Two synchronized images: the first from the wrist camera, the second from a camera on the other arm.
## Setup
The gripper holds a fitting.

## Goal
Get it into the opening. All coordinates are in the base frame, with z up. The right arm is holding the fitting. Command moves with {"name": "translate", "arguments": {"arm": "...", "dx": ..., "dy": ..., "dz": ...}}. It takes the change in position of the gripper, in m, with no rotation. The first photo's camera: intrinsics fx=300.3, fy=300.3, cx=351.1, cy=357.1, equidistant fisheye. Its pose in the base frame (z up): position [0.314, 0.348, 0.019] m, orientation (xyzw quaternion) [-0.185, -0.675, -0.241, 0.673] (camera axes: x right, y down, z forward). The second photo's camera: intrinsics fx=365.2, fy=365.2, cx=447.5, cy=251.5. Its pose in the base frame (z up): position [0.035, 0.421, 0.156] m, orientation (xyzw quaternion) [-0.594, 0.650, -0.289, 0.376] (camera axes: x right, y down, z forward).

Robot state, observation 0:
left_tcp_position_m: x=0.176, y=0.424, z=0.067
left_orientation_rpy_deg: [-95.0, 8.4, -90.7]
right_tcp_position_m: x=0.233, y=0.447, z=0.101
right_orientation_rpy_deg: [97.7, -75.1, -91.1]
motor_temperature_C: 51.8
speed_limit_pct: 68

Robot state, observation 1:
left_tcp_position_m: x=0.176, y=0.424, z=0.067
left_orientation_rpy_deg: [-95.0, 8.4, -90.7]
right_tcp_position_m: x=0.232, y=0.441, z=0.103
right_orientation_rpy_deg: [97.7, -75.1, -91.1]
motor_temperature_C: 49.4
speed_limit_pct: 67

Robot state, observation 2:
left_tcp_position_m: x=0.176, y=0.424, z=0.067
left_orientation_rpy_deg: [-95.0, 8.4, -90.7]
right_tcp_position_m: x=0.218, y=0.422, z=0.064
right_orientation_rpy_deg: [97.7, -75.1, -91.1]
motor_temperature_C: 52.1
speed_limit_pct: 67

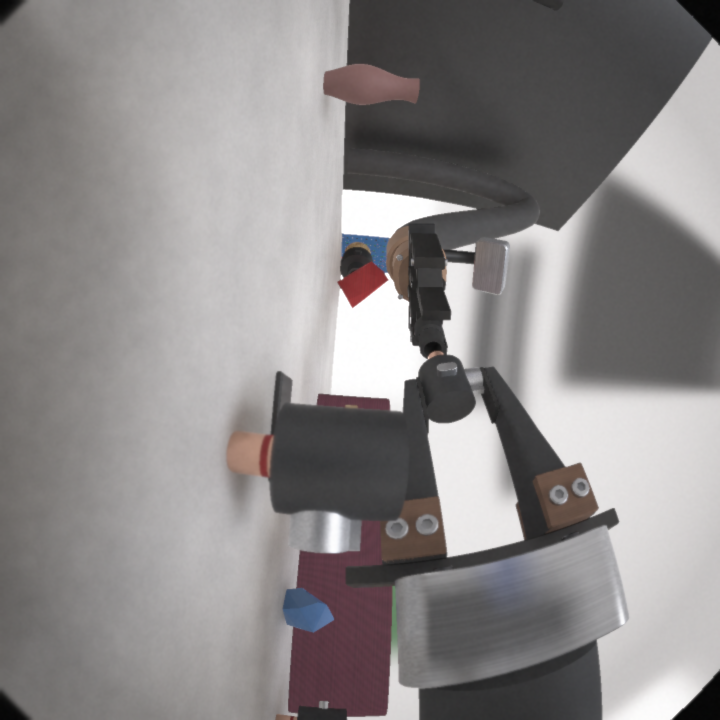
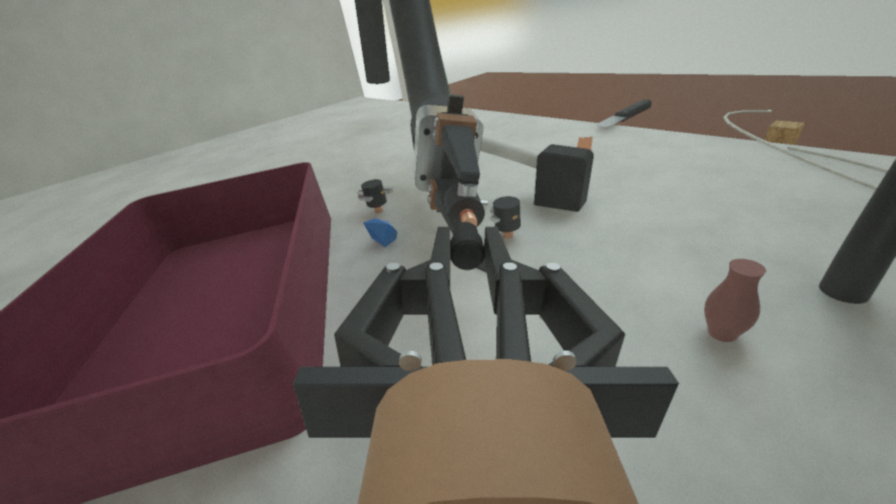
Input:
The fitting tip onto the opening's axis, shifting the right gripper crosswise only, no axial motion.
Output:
{"name": "translate", "arguments": {"arm": "right", "dx": 0.000, "dy": 0.003, "dz": 0.000}}
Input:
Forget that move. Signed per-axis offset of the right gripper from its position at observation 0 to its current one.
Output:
x=-0.015, y=-0.025, z=-0.037
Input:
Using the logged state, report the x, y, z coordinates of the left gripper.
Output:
x=0.176, y=0.424, z=0.067
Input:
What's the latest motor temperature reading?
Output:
52.1 C
